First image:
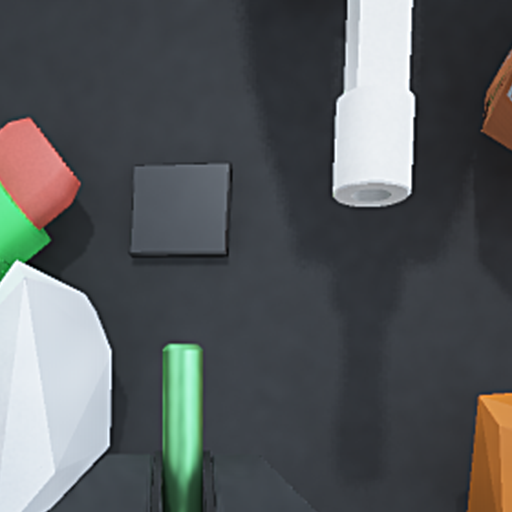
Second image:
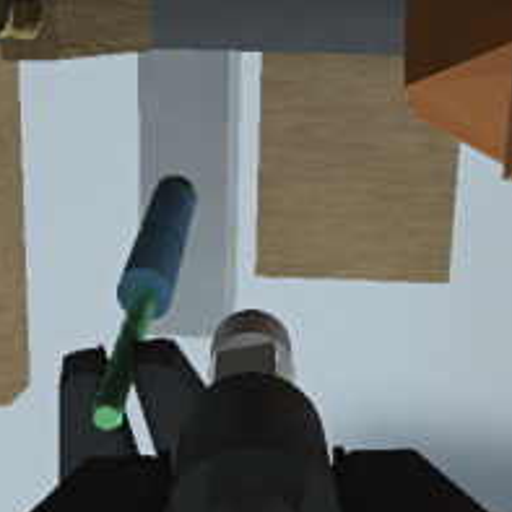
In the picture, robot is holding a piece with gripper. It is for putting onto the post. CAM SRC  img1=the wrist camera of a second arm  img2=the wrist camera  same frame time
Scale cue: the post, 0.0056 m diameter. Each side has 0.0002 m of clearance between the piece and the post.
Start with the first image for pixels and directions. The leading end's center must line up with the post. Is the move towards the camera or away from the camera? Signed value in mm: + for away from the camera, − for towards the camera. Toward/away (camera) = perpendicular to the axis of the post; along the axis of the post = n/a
-22.3

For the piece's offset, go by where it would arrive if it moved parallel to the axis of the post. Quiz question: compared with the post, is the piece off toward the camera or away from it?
Away from it

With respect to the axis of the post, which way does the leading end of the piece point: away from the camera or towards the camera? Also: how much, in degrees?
8° towards

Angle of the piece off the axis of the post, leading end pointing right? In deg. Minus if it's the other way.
-1

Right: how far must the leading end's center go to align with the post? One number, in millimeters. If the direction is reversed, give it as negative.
-27.1

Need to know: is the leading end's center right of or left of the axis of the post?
Right
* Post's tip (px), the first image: (182, 344)
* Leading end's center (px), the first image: (371, 195)
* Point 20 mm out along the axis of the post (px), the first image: (182, 194)
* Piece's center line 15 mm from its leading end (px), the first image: (374, 101)
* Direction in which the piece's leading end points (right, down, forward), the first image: [-0.04, 1.00, -0.01]
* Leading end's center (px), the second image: (251, 348)
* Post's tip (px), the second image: (106, 417)
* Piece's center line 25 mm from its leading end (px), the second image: (251, 397)
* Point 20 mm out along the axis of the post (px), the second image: (89, 471)
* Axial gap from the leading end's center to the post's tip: 23.5 mm
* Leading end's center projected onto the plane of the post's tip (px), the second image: (253, 295)
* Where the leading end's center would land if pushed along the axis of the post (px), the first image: (366, 345)
